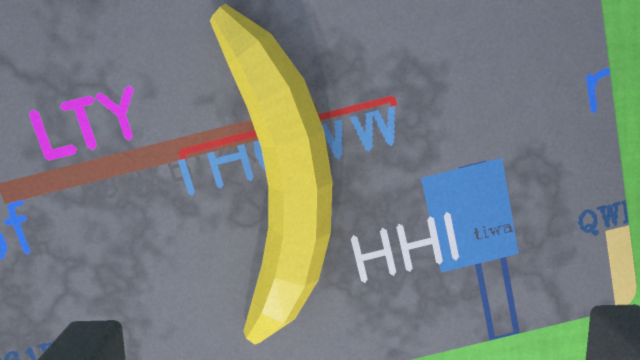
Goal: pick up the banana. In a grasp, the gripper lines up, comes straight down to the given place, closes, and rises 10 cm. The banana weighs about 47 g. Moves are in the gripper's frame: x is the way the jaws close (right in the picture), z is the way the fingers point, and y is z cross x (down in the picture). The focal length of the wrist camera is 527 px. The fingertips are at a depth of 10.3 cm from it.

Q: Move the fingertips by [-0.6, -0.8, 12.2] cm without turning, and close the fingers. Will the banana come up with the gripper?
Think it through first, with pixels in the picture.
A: Open fingertips: [205, 181] and [421, 176]
Their height above the table: 0.6 cm
Way in: clear.
The fingers overlap it by 1.6 cm from their tips.
Width at the pads: 2.6 cm
Once gripped, the pads press on it head-on.
Weight: about 47 g
Center of mass: [284, 185], 0.7 cm horizontally from the middle of where it's gripped
The pads can hold that.
Answer: Yes
